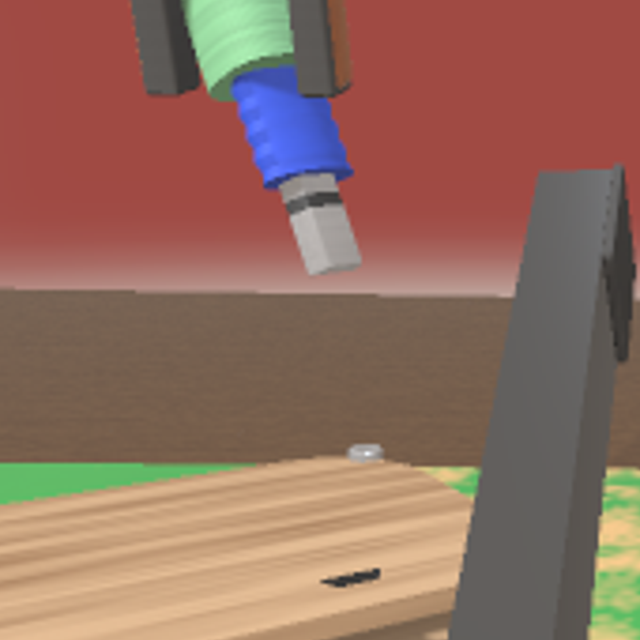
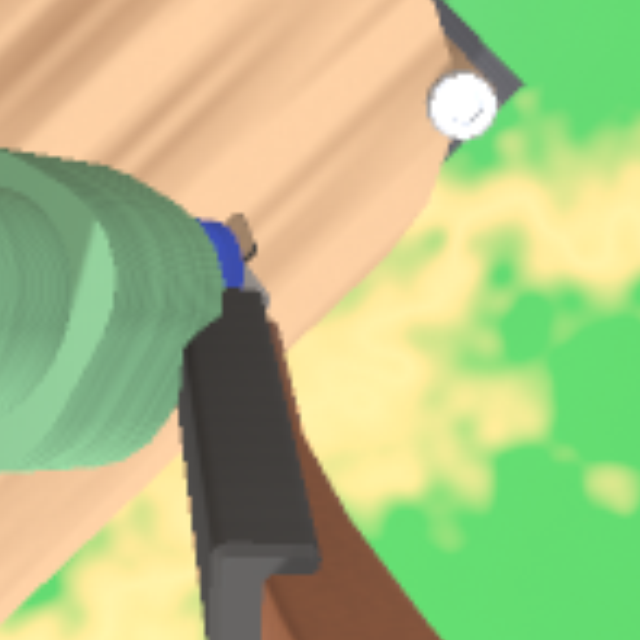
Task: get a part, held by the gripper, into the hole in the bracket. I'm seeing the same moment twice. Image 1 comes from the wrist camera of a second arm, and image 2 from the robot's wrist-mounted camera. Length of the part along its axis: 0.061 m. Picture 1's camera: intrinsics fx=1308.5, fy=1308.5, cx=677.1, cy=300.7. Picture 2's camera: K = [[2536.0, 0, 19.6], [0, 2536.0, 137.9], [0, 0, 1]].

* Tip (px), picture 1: [339, 268]
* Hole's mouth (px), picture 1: [354, 578]
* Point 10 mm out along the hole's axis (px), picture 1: [352, 512]
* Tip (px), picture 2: [233, 322]
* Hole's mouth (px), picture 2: [218, 260]
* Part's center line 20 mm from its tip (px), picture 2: [138, 317]
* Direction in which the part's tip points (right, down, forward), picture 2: [0.39, 0.08, 0.92]
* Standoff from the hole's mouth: 44.7 mm
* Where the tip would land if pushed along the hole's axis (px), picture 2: [190, 224]
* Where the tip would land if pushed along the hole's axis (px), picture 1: [346, 569]
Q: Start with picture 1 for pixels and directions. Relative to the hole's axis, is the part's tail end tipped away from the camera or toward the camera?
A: Away
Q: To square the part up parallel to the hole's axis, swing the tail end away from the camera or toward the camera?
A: Toward
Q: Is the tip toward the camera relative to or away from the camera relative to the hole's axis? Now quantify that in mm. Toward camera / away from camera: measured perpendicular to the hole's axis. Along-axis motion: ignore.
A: 4.0 mm away
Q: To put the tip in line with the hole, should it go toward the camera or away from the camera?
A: Toward
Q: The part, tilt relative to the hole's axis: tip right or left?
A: Right
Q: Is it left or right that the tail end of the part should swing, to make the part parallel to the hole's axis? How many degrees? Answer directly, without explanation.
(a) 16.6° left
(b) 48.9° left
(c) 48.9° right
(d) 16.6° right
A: d
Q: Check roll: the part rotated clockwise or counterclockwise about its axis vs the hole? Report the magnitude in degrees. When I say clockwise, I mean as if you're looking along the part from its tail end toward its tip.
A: 17.4° counterclockwise
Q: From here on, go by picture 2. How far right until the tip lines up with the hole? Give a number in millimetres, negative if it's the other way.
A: 2.5
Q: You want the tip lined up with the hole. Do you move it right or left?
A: Right
